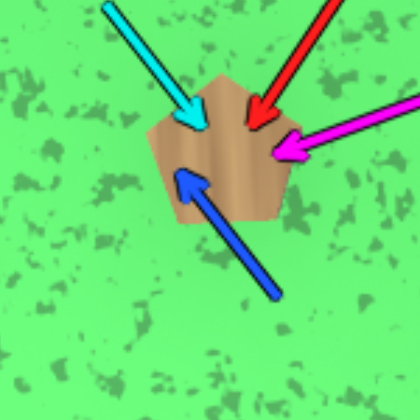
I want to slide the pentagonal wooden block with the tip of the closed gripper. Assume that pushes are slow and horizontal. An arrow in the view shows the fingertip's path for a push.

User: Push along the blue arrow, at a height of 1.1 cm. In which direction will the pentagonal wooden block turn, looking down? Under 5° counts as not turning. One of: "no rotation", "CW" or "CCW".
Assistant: CW

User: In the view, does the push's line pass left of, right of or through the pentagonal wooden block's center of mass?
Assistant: Left of it

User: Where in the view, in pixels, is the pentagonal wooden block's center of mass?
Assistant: (227, 156)

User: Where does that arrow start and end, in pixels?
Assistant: From (276, 295) to (181, 174)
